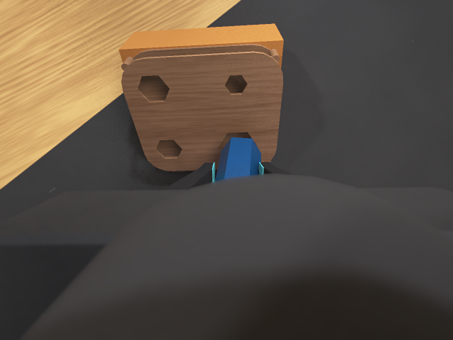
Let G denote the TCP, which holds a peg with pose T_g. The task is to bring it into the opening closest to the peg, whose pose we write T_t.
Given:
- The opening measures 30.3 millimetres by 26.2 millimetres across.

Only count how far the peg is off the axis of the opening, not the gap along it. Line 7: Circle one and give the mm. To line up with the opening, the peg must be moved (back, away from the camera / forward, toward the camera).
Back, away from the camera, 5.1 mm
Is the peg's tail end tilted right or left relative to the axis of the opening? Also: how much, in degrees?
7° left
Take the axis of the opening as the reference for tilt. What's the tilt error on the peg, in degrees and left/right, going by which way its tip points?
7° right
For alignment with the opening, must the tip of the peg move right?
no
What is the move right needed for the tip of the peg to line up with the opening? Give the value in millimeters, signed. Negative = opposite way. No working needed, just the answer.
-2.3
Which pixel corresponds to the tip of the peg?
(241, 152)
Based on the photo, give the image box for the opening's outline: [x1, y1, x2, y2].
[219, 132, 256, 159]
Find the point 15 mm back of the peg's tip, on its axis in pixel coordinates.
(239, 165)
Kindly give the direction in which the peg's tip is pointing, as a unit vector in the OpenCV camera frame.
[0.11, -0.68, 0.73]
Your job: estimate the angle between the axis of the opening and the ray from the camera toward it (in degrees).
38
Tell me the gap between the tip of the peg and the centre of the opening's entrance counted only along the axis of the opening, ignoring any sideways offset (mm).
13.4
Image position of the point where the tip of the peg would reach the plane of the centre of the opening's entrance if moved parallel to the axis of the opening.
(240, 141)
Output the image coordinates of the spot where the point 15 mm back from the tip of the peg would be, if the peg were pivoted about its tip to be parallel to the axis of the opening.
(242, 165)
